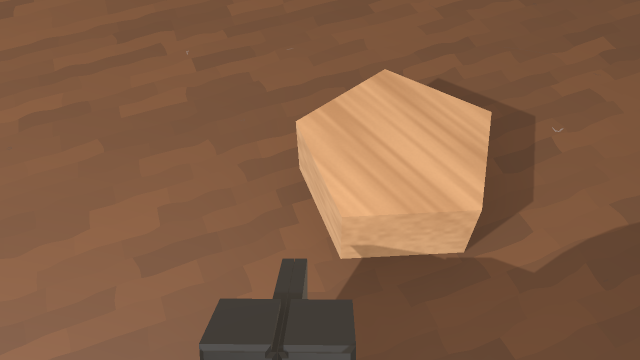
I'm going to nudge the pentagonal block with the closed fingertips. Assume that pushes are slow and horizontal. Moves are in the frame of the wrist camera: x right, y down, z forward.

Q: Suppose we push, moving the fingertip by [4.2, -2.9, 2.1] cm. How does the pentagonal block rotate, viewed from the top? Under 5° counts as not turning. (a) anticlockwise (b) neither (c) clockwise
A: a

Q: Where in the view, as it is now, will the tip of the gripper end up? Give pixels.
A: [433, 185]

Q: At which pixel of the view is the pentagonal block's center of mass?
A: [394, 165]

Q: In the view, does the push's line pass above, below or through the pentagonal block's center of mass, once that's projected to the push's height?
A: Below it

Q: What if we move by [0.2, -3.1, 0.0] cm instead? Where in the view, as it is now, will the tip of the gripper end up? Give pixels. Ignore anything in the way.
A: [302, 181]

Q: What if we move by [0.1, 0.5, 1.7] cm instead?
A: [302, 298]

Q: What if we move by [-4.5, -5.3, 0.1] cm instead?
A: [132, 97]
